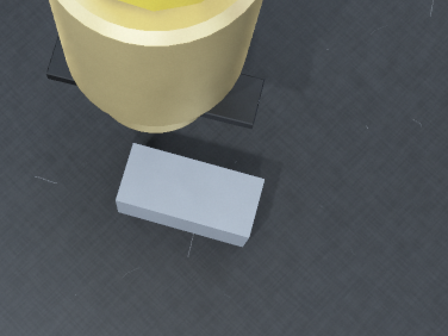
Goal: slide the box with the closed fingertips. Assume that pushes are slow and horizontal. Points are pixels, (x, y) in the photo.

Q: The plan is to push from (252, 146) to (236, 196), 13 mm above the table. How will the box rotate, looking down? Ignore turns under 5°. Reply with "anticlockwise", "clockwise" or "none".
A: clockwise
